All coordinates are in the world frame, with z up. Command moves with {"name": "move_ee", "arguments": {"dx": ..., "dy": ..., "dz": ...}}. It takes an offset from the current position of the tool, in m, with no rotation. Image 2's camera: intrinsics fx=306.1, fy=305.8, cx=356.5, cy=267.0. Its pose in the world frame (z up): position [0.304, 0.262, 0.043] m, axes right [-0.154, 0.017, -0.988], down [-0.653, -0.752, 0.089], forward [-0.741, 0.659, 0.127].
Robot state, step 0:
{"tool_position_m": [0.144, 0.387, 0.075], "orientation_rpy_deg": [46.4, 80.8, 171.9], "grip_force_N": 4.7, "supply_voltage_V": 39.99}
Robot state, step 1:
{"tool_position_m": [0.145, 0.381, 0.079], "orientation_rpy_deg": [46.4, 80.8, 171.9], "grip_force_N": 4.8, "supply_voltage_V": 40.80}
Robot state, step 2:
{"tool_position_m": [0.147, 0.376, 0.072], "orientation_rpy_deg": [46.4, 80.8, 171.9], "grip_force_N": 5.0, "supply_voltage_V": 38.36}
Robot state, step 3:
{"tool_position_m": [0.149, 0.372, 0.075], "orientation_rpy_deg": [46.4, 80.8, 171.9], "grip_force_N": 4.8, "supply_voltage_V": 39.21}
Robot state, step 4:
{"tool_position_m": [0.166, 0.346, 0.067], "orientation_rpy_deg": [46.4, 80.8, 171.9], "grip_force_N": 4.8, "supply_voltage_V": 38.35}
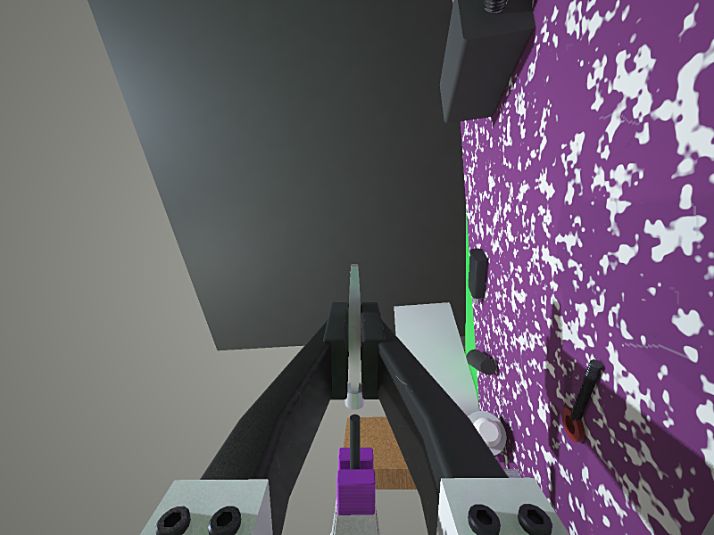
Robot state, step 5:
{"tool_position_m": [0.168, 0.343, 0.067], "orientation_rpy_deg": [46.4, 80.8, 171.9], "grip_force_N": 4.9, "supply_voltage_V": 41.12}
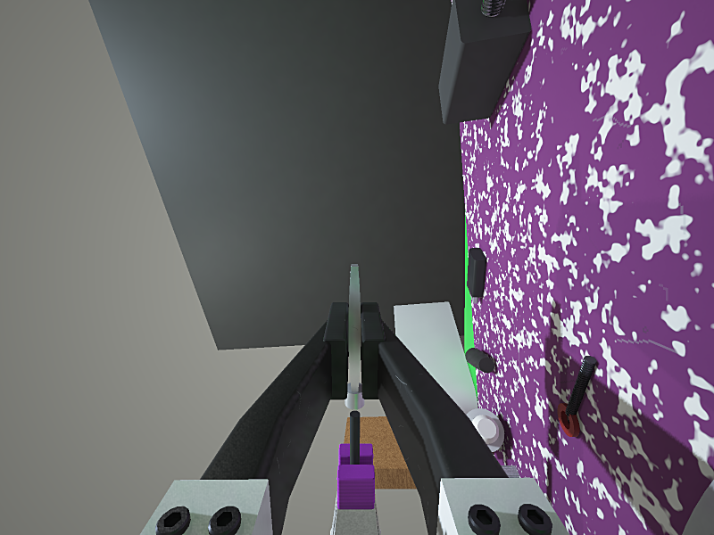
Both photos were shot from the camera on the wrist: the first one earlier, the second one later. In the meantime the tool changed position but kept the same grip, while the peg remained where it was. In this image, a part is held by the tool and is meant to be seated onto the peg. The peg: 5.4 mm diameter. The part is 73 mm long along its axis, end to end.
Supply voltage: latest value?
41.12 V
